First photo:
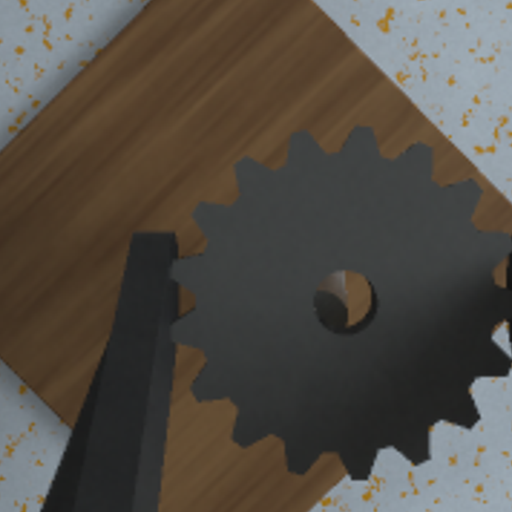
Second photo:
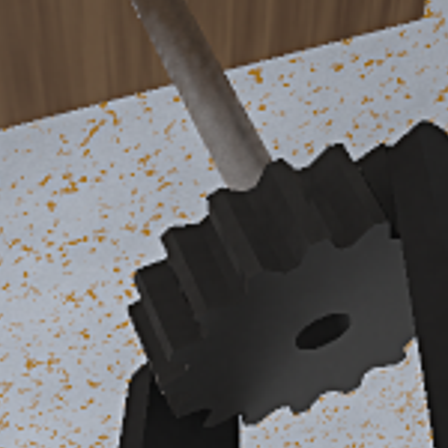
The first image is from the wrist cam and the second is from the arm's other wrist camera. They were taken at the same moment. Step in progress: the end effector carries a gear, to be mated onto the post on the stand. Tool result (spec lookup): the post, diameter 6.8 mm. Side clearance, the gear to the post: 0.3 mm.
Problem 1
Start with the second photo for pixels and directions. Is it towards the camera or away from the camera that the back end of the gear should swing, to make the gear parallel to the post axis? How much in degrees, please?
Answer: 4° towards

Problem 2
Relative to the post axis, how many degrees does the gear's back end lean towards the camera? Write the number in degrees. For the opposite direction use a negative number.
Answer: -4

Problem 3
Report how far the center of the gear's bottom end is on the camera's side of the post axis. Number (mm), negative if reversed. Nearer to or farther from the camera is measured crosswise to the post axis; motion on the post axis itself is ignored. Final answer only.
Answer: -3.7

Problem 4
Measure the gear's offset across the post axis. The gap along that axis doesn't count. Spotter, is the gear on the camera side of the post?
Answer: No

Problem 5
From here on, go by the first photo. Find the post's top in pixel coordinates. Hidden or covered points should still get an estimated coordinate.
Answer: [321, 317]

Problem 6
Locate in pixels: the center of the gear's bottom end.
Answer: [341, 296]

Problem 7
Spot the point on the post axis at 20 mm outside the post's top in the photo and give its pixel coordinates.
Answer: [319, 341]

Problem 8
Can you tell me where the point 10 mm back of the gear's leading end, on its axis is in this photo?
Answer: [345, 302]

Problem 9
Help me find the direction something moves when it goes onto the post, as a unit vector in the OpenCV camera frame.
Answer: [0.03, -0.06, 1.00]

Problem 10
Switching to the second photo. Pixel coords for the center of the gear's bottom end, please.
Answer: [283, 255]

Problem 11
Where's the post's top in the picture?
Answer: [275, 221]

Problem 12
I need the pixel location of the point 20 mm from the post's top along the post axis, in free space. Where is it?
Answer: [343, 350]

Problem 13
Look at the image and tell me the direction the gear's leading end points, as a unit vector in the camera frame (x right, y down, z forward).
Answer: [-0.39, -0.76, 0.51]

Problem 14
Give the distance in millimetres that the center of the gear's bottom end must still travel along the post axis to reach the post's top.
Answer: 2.5 mm

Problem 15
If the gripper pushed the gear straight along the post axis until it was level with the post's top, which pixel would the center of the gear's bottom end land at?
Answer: [276, 240]

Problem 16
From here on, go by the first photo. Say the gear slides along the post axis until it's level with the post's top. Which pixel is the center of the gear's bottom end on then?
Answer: [341, 294]
